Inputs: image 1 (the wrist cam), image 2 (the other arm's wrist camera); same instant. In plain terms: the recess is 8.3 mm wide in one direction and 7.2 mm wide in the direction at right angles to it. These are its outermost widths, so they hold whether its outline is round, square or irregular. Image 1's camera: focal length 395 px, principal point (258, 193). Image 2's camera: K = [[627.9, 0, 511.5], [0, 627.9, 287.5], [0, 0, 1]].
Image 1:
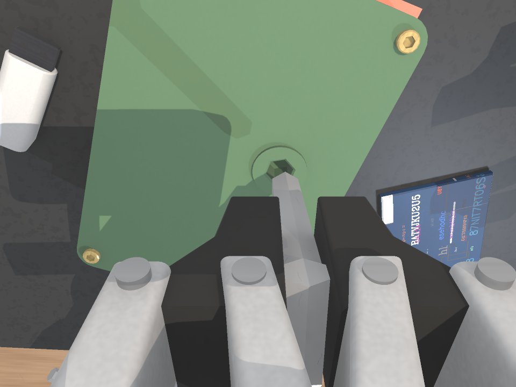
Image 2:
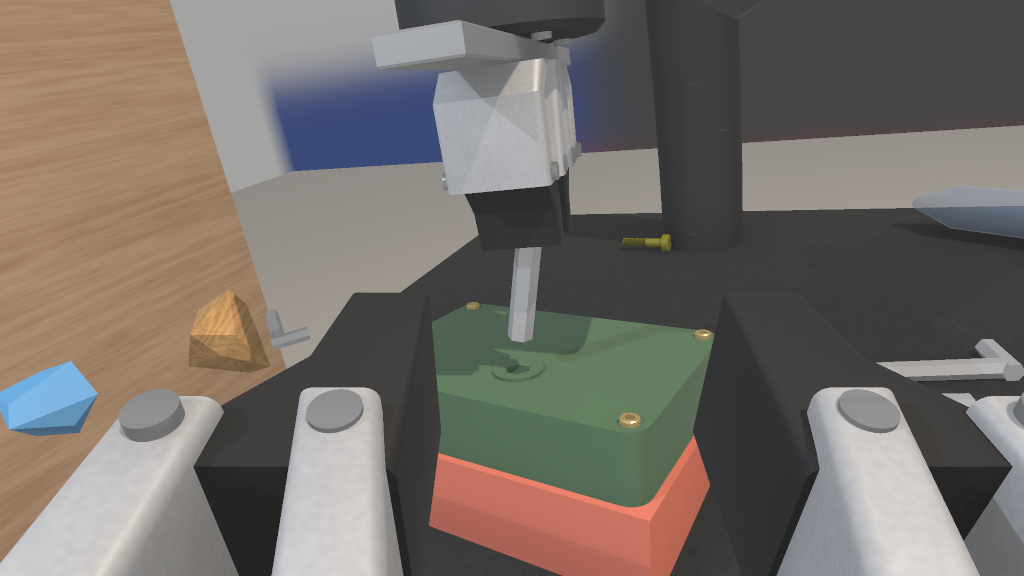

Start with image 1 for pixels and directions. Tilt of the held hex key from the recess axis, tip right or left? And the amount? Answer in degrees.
Left, 2 degrees
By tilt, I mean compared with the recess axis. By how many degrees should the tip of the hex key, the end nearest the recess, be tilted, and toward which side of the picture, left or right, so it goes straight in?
2° to the right
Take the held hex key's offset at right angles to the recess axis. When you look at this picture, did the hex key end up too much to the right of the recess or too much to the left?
right
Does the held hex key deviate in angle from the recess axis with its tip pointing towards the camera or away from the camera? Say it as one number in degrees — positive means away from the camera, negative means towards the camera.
10
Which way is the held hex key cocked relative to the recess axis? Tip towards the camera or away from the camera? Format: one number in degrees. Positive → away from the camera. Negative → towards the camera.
10
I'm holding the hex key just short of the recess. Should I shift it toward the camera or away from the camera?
I should shift it away from the camera.
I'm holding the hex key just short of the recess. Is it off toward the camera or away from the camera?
It's off toward the camera.
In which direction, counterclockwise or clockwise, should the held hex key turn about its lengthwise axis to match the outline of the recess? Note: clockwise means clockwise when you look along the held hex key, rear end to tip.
Clockwise
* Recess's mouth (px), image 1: (279, 172)
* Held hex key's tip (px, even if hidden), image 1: (284, 185)
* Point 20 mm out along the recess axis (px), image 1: (281, 209)
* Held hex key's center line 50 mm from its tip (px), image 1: (304, 296)
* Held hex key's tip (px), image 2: (519, 338)
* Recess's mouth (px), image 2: (517, 368)
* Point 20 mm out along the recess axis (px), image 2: (512, 309)
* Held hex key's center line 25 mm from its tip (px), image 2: (526, 263)
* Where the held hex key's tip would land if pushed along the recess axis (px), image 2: (522, 369)
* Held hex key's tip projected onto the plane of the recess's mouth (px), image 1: (283, 166)
